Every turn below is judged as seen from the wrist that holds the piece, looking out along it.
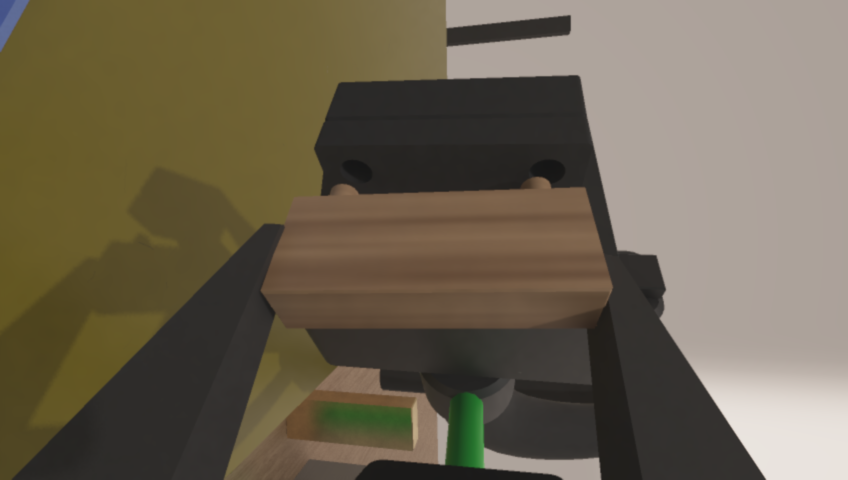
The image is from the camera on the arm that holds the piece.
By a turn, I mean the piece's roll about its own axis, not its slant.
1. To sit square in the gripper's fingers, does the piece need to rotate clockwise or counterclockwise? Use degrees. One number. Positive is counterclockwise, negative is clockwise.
-6
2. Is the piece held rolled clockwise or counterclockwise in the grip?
Counterclockwise
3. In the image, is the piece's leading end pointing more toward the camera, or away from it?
Away
